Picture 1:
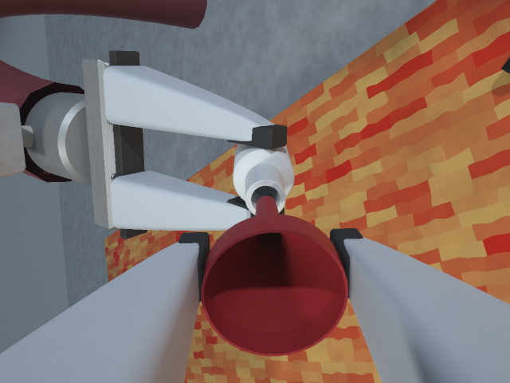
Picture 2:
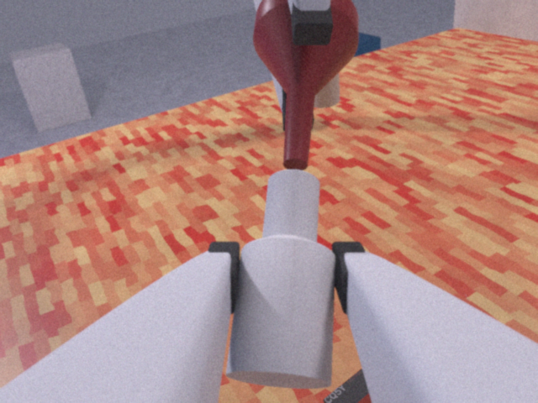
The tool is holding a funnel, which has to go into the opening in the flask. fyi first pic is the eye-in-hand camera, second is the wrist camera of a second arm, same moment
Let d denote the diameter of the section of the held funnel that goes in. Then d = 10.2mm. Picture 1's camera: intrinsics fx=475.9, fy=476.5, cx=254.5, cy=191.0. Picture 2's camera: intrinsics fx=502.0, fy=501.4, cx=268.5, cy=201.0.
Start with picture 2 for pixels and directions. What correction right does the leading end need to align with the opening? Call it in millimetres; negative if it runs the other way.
0.0
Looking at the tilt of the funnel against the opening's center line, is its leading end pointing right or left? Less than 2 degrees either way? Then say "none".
none
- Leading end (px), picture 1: [266, 205]
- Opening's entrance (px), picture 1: [265, 199]
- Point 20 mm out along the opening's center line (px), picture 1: [267, 219]
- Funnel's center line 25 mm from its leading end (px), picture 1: [268, 233]
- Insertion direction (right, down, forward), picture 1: [-0.01, -0.35, 0.94]
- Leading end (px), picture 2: [295, 165]
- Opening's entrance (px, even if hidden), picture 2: [294, 182]
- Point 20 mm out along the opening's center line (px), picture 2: [298, 131]
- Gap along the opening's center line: 6.5 mm
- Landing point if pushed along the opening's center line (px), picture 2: [294, 182]
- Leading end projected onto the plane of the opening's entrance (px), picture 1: [265, 199]
